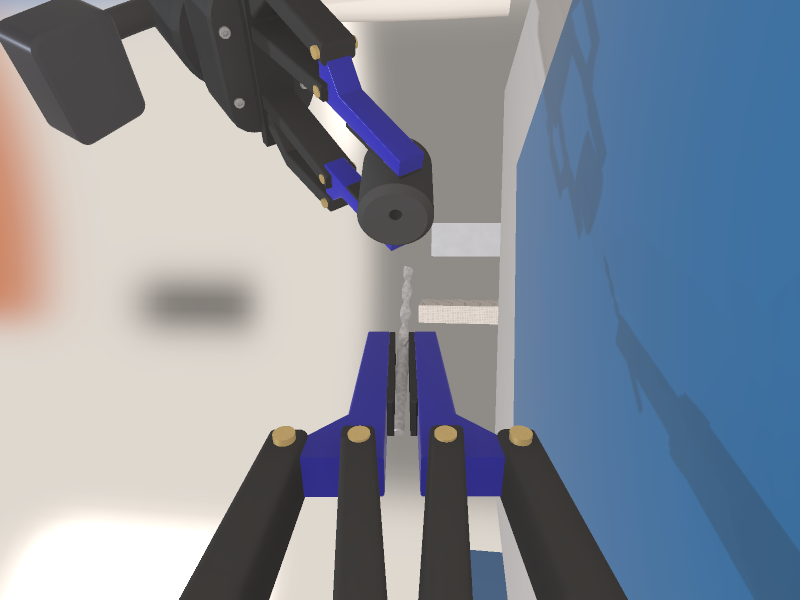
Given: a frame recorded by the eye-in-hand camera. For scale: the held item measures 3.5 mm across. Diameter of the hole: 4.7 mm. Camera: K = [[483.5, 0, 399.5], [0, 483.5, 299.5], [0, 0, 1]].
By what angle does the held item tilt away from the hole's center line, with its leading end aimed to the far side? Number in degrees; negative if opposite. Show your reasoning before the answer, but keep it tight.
If it were straight, the held item would be seen about 44° from end-on
It's seen about 47° from end-on
Its back end leans 47 - 44 = 3° to the far side, so its leading end points to the near side
Answer: -3
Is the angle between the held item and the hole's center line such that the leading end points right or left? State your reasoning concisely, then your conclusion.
Leading end at (408, 268)
50 mm back along its center line: (399, 402)
If it were straight, that would be at (407, 398)
The difference has a component of 7.5 px left
At about 3.68 px/mm, that's 7.5 / 3.68 = 2.0 mm
Its back end leans asin(2.0 / 50) = 2° that way, so its leading end points right
Answer: right
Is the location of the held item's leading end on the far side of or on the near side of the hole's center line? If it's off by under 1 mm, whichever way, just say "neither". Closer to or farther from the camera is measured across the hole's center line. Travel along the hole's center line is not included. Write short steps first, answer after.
Leading end at (408, 268), hole at (395, 215)
Gap along the axis ≈ 21.2 mm
Pushed straight in, it lands at (409, 228)
Its miss has a component of 12.6 px to the far side
Scale that way ≈ 2.17 px/mm
Offset = 12.6 / 2.17 = 5.8 mm
Answer: far side
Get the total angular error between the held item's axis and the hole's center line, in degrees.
4
